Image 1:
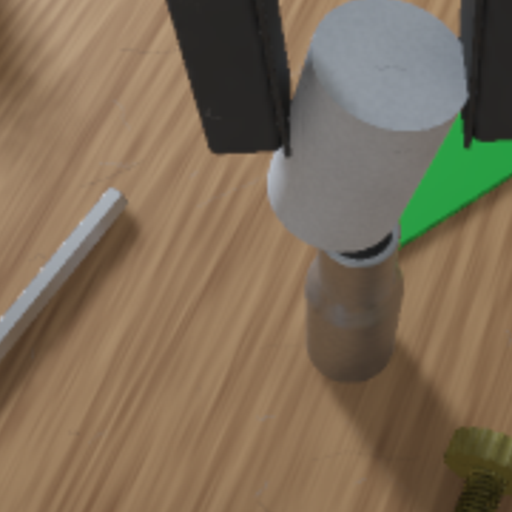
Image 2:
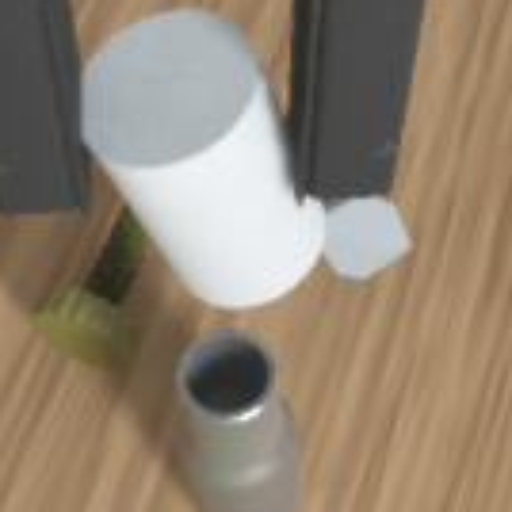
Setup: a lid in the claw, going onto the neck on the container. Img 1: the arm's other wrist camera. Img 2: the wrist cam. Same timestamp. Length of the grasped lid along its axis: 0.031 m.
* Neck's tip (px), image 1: (359, 228)
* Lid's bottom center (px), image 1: (335, 191)
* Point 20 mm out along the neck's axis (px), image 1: (364, 165)
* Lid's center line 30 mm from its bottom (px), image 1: (390, 66)
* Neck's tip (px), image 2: (226, 373)
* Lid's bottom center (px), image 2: (246, 234)
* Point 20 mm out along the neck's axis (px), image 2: (214, 305)
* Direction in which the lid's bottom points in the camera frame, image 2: [0.37, 0.53, 0.76]
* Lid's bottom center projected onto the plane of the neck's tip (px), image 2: (257, 325)
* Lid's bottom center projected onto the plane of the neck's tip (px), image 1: (332, 266)

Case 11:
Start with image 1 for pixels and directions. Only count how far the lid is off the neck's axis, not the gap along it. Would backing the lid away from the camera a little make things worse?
No

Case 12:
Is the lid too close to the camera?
Yes.

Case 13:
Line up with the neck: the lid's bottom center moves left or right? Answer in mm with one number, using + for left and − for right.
-4

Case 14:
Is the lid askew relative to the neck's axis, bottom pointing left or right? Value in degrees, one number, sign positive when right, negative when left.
-12

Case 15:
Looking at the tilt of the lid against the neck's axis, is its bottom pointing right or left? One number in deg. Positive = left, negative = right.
12

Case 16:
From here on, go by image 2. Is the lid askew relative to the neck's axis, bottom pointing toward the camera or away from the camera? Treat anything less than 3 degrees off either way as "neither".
neither
